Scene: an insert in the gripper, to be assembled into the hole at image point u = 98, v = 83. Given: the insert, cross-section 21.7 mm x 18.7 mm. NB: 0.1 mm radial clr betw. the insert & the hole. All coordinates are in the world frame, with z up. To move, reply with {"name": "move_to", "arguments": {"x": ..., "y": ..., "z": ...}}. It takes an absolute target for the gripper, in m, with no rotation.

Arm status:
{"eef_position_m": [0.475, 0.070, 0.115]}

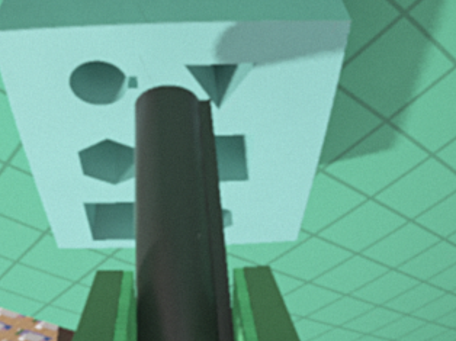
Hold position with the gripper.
{"name": "move_to", "arguments": {"x": 0.475, "y": 0.070, "z": 0.115}}
